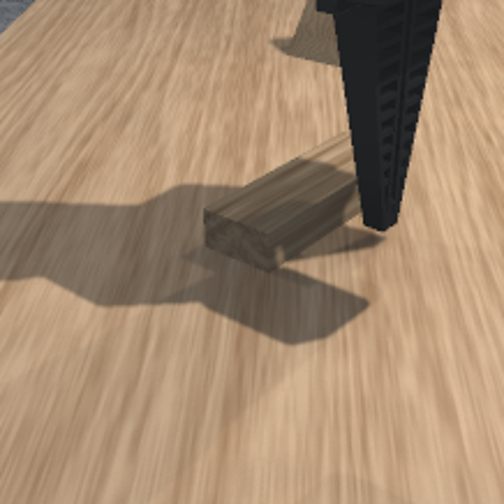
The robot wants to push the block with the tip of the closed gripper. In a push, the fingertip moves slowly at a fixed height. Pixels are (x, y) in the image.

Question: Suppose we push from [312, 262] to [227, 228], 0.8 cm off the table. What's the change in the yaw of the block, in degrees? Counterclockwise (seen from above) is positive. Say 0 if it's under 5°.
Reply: -30
